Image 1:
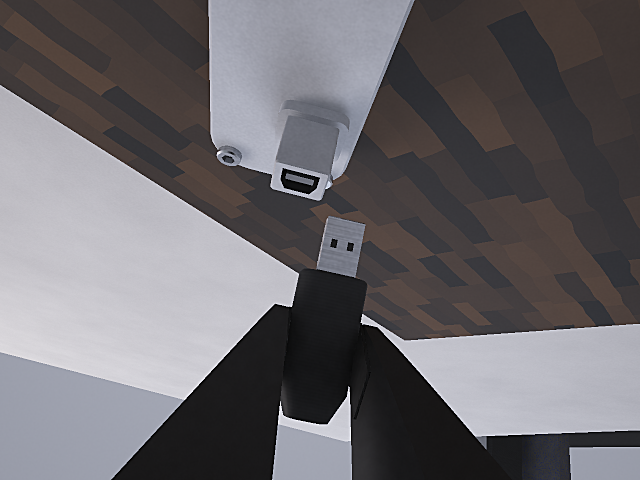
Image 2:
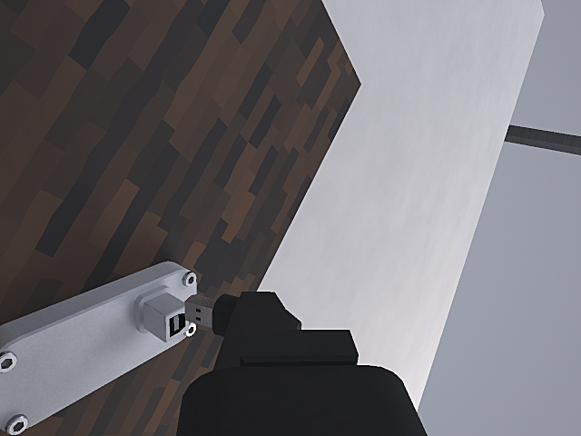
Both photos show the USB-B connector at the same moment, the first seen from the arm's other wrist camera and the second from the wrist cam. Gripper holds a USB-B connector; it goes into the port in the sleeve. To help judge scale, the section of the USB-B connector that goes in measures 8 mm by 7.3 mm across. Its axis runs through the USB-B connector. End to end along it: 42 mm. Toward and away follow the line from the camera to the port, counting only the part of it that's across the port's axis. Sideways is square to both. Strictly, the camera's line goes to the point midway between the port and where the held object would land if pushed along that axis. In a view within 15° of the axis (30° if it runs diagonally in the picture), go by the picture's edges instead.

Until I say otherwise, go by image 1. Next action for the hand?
Tilt the USB-B connector's tail end 17° toward the camera, pivoting on its tip. Shift the USB-B connector 11.7 mm left and 0.5 mm toward the camera. Then slide it straight in.
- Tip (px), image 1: (344, 222)
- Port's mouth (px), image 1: (298, 182)
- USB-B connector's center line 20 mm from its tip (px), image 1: (326, 313)
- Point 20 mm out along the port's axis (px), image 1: (279, 261)
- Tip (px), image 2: (189, 305)
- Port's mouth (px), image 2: (177, 323)
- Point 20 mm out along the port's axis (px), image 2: (214, 346)
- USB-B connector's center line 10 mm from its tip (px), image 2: (214, 312)
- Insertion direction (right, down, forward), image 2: [-0.79, -0.28, 0.55]
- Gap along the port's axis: 7.5 mm
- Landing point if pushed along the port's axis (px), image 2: (176, 297)
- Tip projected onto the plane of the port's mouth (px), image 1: (349, 194)
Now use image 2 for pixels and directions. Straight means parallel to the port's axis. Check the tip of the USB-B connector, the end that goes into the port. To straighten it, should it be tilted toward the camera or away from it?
Away from it
